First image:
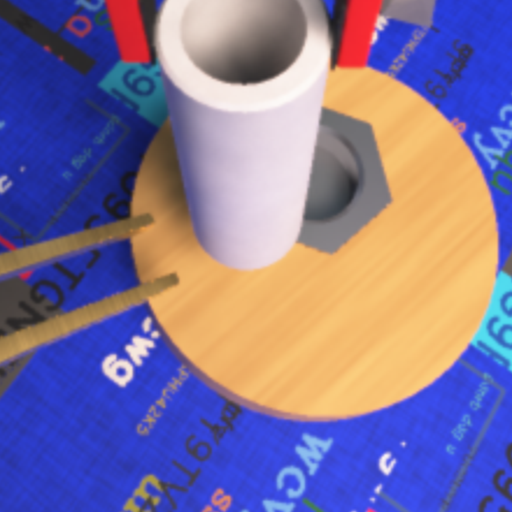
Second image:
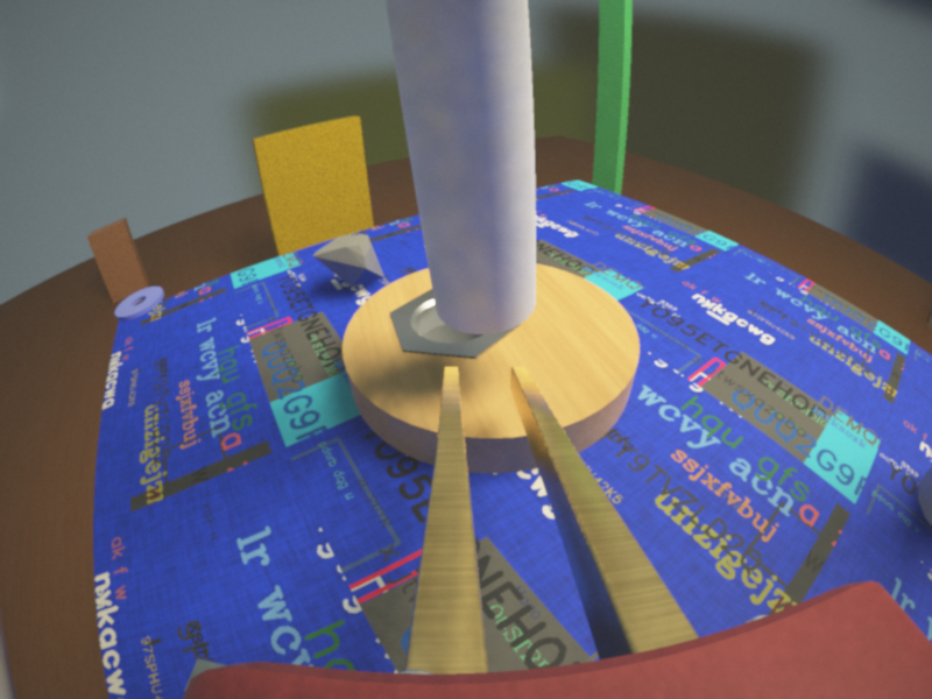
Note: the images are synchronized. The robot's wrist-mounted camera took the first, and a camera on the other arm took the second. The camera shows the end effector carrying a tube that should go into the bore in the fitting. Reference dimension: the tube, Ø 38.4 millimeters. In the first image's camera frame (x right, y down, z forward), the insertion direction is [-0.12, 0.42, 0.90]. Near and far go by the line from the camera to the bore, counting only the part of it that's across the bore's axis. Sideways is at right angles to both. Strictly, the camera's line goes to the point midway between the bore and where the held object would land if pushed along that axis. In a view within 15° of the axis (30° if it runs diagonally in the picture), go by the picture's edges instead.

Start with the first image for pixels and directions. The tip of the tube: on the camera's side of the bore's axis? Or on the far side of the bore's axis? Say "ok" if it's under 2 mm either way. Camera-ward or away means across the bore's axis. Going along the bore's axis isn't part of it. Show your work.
The first image: lower end at (246, 215), bore at (312, 172)
The second image: lower end at (485, 300), bore at (453, 317)
Let g be the gap along the axis, d the offset away from the first image's camera, and s the offset to the right in the first image
s ≈ -15.0 mm
In the first image it looks -24.2 mm out along the axis: 0.38 g + 0.92 d + 0.05 s = -24.2
In the second image it looks 5.6 mm out along the axis: 0.84 g + 0.43 d + 0.34 s = 5.6
Solving: g = 32.7 mm, d = -39.0 mm
Answer: camera's side

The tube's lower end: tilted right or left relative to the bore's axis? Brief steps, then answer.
Lower end at (246, 215)
50 mm back along its center line: (245, 164)
If it were straight, that would be at (266, 166)
The difference has a component of 19.2 px left
At about 3.36 px/mm, that's 19.2 / 3.36 = 5.7 mm
Its top leans asin(5.7 / 50) = 7° that way, so its lower end points right
Answer: right

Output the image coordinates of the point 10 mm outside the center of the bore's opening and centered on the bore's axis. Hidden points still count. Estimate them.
(317, 163)

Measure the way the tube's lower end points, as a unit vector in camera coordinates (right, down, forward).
[0.00, 0.43, 0.90]

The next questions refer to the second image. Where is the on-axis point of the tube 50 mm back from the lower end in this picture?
(474, 177)

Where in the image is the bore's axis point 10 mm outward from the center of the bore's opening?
(452, 300)

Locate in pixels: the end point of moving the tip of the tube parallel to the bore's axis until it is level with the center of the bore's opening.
(486, 366)

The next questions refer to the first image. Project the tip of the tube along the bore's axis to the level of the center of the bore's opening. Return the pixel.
(236, 240)

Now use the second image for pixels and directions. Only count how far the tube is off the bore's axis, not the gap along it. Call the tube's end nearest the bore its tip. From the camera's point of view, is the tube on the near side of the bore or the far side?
The near side.
